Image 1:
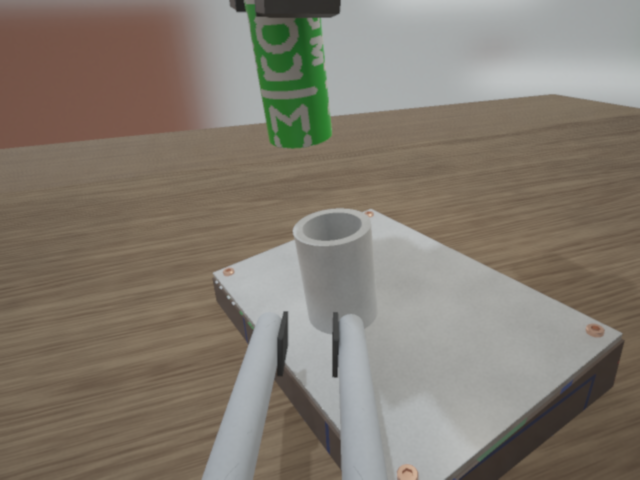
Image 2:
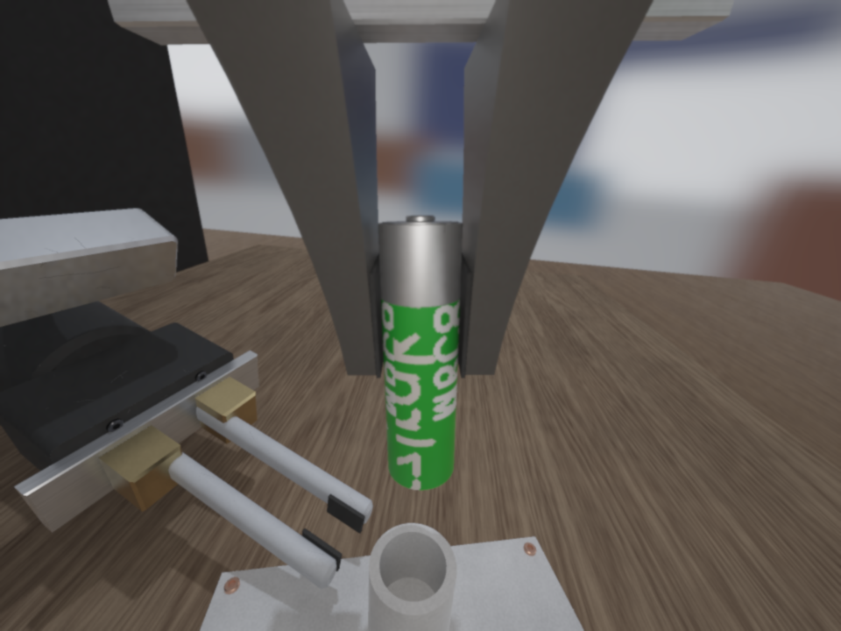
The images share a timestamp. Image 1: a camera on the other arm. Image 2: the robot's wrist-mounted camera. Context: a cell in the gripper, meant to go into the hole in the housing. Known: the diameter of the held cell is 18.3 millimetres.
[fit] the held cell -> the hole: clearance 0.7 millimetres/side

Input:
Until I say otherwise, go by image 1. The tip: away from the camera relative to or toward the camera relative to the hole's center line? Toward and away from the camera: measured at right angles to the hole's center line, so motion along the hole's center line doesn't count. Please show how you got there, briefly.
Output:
Image 1: tip at (300, 137), hole at (332, 225)
Image 2: tip at (420, 464), hole at (413, 563)
Let g be the gap along the axis, d the offset away from image 1's camera, and s the offset to the right in image 1
s ≈ -5.6 mm
In image 1 it looks 26.4 mm out along the axis: 0.89 g + 0.46 d + 0.01 s = 26.4
In image 2 it looks 0.1 mm across the axis (right is positive): 0.96 d - 0.27 s = 0.1
Solving: g = 30.5 mm, d = -1.5 mm
=> toward
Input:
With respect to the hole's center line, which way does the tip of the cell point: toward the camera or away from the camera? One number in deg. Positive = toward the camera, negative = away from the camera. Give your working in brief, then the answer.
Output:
If it were straight, the cell would be seen about 74° from end-on
It's seen about 71° from end-on
Its rear end leans 74 - 71 = 3° toward the camera, so its tip points away from the camera
=> -3
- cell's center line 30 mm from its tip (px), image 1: (285, 23)
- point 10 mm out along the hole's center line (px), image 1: (328, 197)
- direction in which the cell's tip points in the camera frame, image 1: [0.09, 0.84, 0.53]
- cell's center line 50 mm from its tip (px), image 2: (420, 289)
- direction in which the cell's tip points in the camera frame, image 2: [0.00, 0.95, 0.32]
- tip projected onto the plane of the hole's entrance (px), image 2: (414, 543)
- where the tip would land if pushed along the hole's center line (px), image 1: (315, 230)
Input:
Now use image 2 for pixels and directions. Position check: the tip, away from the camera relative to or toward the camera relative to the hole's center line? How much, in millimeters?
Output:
away, 5.8 mm
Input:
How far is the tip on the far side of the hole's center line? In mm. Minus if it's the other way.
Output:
5.8
